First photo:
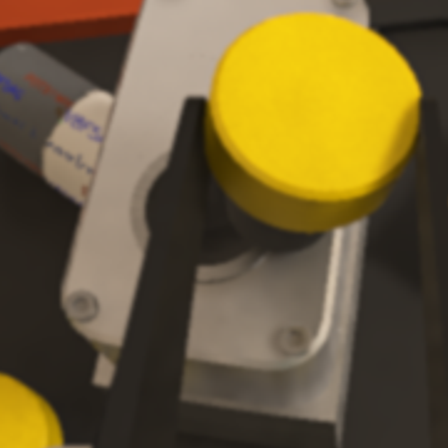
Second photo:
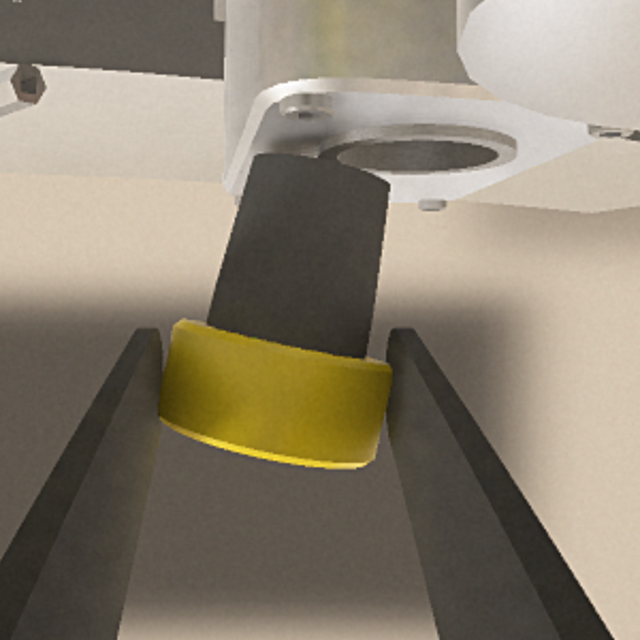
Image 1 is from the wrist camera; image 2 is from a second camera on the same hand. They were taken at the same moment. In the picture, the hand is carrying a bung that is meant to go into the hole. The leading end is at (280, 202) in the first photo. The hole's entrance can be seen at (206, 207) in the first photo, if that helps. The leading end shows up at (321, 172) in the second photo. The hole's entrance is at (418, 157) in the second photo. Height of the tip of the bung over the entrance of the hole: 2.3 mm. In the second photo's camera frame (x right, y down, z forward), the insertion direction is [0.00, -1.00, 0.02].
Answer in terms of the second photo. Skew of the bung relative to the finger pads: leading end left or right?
Right
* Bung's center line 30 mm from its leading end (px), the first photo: (309, 126)
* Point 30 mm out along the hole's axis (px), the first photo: (180, 134)
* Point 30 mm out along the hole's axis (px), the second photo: (420, 365)
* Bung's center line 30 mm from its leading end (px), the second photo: (277, 376)
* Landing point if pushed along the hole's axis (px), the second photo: (321, 156)
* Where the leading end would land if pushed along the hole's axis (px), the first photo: (281, 206)

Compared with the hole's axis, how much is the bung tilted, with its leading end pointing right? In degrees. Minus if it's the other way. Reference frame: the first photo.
-12
